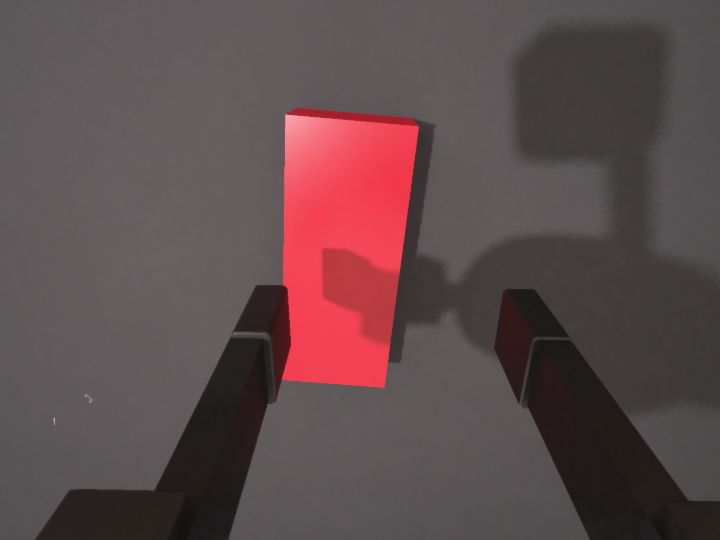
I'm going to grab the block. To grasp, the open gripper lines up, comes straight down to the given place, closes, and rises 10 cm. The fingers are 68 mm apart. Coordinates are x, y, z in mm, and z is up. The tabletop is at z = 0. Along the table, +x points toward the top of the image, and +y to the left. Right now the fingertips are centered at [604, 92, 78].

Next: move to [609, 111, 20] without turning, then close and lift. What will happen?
It's held firmly, and lifts cleanly.

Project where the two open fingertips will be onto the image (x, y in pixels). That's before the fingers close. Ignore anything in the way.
[267, 237] and [422, 240]
